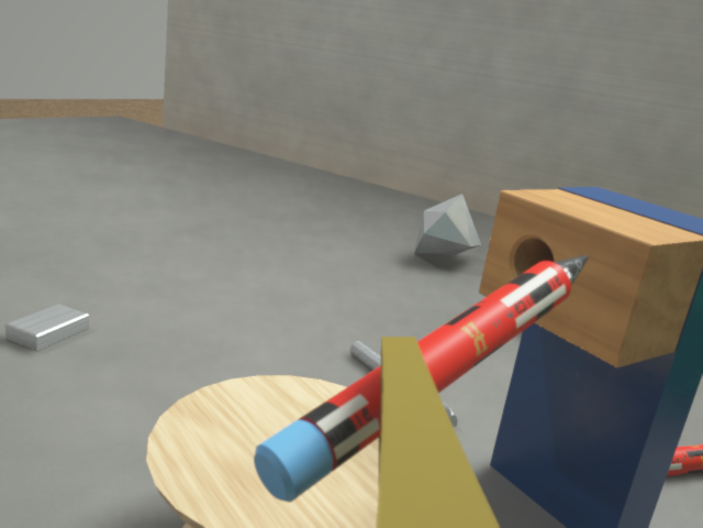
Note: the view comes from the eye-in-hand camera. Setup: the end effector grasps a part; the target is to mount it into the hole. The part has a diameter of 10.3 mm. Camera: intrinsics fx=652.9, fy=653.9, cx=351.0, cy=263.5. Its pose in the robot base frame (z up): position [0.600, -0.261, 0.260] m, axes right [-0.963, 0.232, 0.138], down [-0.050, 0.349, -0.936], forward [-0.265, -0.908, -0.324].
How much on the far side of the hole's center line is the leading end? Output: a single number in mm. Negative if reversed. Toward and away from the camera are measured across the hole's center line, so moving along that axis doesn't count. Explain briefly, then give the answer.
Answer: Leading end at (586, 257), hole at (531, 263)
Gap along the axis ≈ 10.1 mm
Pushed straight in, it lands at (611, 254)
Its miss has a component of 80.1 px to the near side
Scale that way ≈ 3.09 px/mm
Offset = 80.1 / 3.09 = 25.9 mm
Answer: -25.9
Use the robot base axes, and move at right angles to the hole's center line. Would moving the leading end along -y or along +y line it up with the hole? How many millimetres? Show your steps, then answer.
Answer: Move toward the bottom of the picture ≈ 0.0 mm, along [-0.15, 0.40, -0.91]
Move to the far side ≈ 25.9 mm, along [0.31, -0.85, -0.42]
y: 0.0 × 0.4 + 25.9 × -0.85 = -22.0 mm
Answer: 22.0 mm -y
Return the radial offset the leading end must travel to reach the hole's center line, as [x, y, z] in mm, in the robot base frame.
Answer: [8.1, -22.0, -11.0]
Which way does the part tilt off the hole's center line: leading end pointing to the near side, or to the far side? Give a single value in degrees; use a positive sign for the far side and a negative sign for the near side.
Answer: 3
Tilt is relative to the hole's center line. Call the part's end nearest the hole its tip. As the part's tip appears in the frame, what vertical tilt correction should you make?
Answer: Tip tilted down
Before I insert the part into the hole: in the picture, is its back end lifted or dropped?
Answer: Dropped
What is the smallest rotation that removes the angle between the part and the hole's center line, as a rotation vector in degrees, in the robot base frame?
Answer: [5, -14, -10]
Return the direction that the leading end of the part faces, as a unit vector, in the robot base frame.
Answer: [-0.84, -0.49, 0.25]
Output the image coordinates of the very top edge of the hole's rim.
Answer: (528, 238)
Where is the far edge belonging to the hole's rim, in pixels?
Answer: (512, 265)
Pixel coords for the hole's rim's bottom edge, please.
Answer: (534, 288)
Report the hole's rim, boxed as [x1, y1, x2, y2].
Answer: [511, 238, 552, 288]
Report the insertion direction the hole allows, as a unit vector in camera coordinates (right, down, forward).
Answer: [0.82, -0.07, 0.56]
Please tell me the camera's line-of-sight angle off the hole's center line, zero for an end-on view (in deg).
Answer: 40
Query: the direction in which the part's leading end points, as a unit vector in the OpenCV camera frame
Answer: [0.73, -0.36, 0.59]
